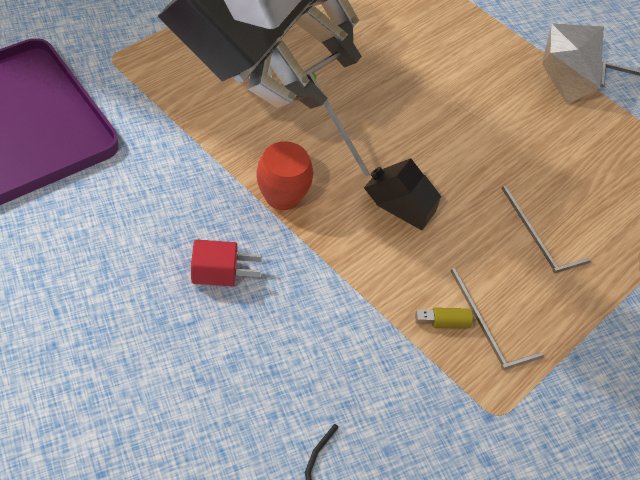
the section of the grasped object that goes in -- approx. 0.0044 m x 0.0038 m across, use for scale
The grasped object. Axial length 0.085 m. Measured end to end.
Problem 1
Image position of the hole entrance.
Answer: (375, 170)

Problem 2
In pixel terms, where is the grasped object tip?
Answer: (367, 175)

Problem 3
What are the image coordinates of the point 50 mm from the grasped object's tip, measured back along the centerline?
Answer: (332, 113)

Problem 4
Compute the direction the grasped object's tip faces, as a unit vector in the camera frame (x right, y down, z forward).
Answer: [0.51, 0.84, 0.18]

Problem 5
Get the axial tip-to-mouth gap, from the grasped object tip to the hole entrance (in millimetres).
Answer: 12.5 mm

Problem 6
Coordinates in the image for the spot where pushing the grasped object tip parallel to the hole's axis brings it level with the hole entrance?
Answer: (378, 188)

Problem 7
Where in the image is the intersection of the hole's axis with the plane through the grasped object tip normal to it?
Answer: (365, 158)

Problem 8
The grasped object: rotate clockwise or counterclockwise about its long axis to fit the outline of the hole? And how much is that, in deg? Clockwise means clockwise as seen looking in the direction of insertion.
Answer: Can't tell exactly from this view: somewhere between 4° clockwise and 71° counterclockwise. A closer look or another angle would help.

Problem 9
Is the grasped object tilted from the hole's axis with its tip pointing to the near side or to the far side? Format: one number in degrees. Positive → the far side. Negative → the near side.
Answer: -7

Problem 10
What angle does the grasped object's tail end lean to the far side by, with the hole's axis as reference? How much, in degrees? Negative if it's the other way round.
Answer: 7

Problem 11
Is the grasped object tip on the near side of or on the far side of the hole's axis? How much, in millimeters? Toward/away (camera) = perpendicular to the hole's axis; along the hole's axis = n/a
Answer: Can't tell exactly from this view: probably between 48.0 mm to the near side and 36.0 mm to the near side. I'd look again from closer, or from another side.
